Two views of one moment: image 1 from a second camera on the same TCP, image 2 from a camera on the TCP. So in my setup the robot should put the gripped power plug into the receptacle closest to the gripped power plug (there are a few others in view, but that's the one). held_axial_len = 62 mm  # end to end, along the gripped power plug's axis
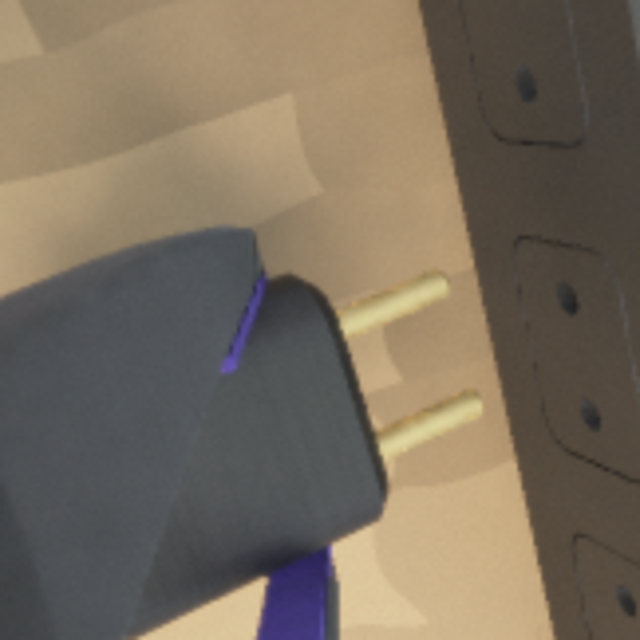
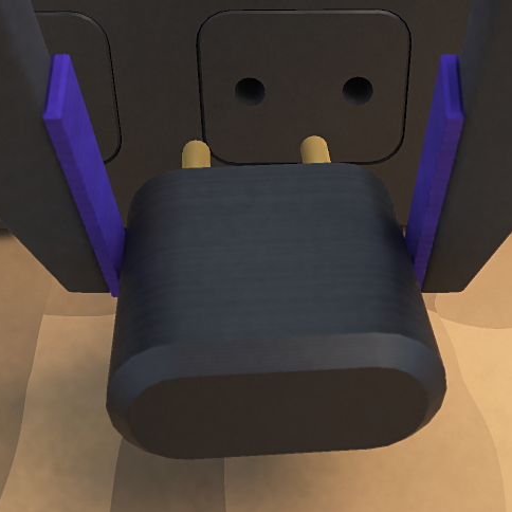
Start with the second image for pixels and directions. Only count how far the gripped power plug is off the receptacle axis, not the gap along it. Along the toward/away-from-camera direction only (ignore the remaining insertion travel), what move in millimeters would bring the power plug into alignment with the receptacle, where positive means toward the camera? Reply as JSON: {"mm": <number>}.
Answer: {"mm": 1}
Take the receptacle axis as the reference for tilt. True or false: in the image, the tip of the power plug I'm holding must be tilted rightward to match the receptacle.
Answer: True
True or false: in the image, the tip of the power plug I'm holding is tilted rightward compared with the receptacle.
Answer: False
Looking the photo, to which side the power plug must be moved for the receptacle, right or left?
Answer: Right
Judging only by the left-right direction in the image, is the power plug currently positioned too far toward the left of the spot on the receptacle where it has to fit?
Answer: Yes
